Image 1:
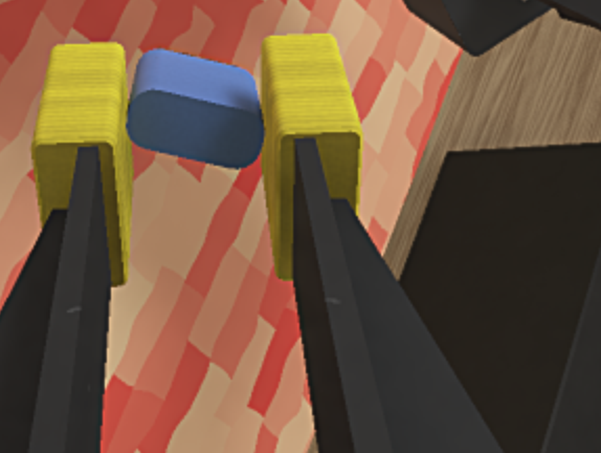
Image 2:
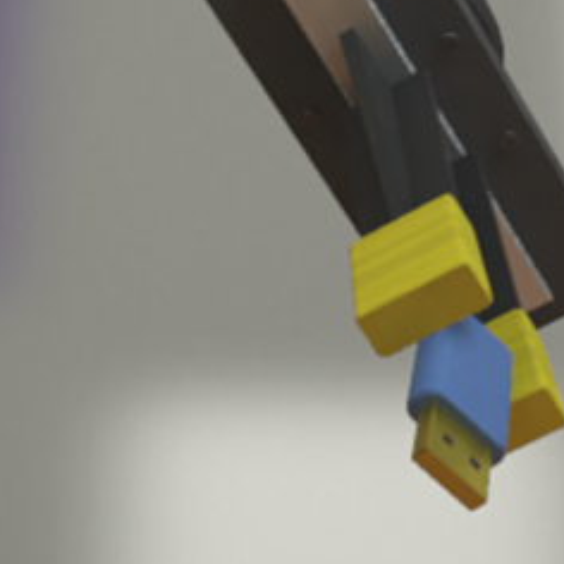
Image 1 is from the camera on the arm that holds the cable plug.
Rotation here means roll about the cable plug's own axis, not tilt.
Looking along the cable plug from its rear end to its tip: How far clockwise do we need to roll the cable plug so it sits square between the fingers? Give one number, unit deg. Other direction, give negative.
-16
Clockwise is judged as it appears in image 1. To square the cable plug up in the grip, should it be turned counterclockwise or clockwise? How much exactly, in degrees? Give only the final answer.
Counterclockwise, 16°
